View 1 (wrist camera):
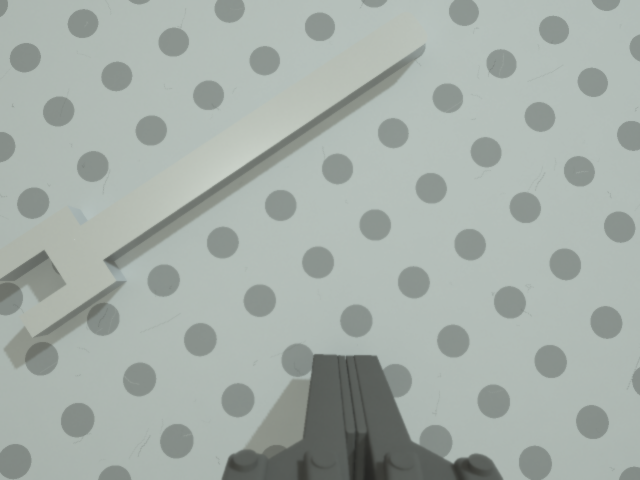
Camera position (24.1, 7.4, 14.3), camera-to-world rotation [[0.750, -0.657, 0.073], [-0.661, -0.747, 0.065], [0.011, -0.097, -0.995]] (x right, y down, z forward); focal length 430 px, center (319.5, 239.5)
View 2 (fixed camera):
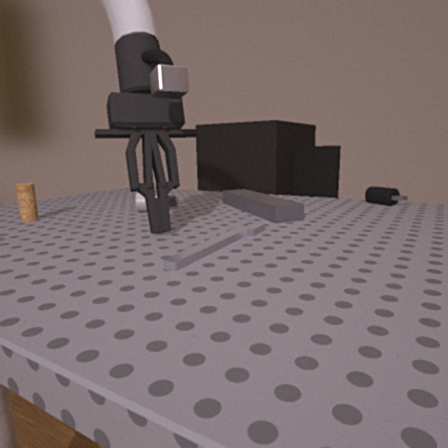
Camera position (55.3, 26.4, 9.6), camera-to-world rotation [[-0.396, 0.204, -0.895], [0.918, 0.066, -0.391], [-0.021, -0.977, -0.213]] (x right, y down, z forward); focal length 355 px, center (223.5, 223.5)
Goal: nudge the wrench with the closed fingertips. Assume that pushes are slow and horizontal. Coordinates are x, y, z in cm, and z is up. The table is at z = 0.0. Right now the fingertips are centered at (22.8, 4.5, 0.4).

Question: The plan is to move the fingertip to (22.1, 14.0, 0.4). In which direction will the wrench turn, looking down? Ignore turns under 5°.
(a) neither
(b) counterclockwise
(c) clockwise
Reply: c
